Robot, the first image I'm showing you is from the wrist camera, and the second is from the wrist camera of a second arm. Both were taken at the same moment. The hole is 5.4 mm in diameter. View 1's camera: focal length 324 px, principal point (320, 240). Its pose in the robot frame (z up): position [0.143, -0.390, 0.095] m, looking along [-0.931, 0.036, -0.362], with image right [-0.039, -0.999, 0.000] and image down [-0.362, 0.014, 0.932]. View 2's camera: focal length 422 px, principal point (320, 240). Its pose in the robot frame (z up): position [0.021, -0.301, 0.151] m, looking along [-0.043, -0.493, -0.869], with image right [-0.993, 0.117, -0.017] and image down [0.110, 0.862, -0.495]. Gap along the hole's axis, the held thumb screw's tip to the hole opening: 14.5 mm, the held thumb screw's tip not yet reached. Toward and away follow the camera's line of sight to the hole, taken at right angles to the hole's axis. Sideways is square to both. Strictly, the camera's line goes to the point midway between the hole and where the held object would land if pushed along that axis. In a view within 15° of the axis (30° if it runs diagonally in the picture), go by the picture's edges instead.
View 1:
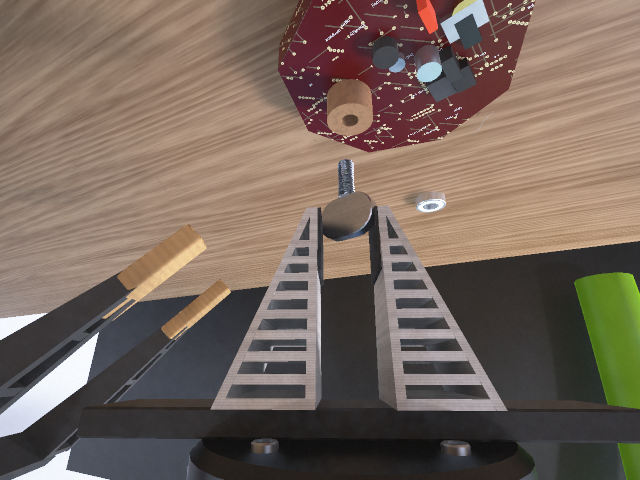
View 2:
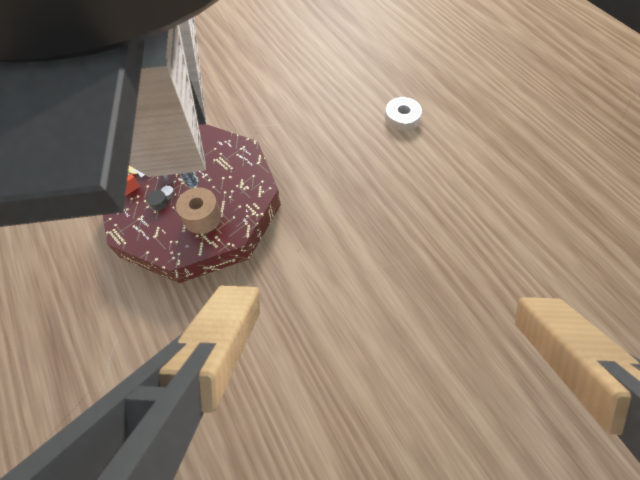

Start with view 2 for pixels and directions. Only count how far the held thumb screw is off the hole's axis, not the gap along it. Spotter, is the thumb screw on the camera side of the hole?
Yes
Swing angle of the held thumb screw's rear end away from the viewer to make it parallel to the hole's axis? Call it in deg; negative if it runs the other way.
0
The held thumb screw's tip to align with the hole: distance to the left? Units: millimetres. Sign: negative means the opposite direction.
1.8
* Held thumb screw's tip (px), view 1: (345, 163)
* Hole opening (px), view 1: (349, 120)
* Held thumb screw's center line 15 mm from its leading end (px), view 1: (346, 205)
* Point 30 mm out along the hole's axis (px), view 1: (353, 203)
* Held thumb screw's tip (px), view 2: (191, 182)
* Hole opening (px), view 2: (196, 203)
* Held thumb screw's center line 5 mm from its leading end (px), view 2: (187, 173)
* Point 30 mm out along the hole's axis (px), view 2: (169, 148)
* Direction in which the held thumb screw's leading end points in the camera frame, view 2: [0.02, 0.49, 0.87]
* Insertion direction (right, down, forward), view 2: [0.02, 0.49, 0.87]
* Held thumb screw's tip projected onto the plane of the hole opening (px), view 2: (202, 206)
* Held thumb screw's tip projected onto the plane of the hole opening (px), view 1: (344, 126)
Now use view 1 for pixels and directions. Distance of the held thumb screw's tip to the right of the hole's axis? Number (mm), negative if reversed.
-1.9
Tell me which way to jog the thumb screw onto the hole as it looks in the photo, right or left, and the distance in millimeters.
Right, 1.9 millimeters
